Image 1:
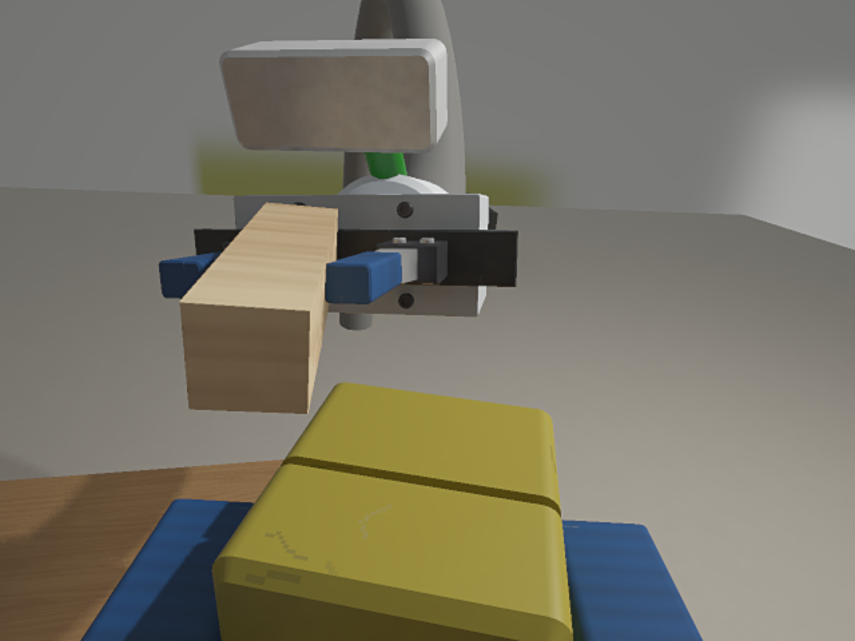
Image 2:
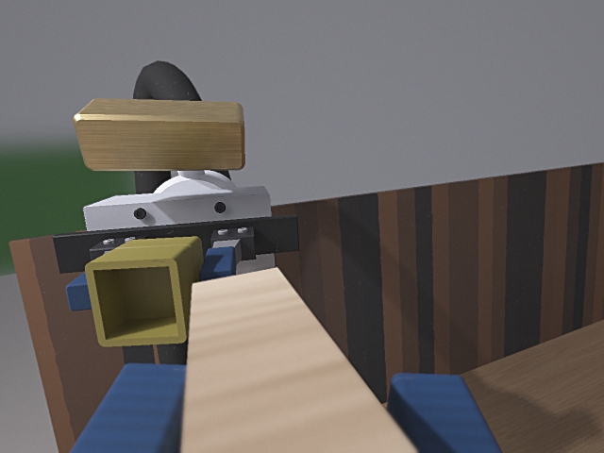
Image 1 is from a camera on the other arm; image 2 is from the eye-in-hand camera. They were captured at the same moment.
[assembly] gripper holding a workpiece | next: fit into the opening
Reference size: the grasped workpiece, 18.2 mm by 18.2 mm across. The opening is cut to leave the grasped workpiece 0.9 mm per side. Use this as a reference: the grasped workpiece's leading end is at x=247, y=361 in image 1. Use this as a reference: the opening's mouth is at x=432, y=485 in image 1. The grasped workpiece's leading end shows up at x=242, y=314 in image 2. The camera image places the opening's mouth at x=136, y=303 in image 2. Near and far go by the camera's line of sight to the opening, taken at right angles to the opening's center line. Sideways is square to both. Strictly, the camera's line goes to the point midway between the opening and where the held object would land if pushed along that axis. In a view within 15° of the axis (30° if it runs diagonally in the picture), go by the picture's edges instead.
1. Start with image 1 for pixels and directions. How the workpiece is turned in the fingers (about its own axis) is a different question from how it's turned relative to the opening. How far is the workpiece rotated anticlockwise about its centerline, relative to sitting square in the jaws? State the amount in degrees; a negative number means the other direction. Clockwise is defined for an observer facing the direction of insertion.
9.1
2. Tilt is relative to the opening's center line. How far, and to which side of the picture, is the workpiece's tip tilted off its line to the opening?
14.3° to the right
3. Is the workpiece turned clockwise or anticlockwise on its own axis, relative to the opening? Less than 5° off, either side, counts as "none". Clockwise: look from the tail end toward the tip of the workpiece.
none
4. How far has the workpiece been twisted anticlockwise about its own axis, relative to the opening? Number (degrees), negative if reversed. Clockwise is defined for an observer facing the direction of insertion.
3.3
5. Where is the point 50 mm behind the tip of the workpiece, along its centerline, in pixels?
x=293, y=259
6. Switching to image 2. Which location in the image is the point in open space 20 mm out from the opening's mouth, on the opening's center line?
x=95, y=342
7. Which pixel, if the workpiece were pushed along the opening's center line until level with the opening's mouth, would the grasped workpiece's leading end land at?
x=252, y=286
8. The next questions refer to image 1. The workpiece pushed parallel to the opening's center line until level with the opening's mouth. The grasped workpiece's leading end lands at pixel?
x=180, y=423
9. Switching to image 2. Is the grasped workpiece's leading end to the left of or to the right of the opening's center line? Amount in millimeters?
right, 31.0 mm
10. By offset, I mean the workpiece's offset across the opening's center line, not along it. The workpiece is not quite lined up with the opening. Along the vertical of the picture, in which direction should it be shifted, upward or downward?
Downward
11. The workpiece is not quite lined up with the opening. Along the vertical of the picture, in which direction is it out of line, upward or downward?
Upward
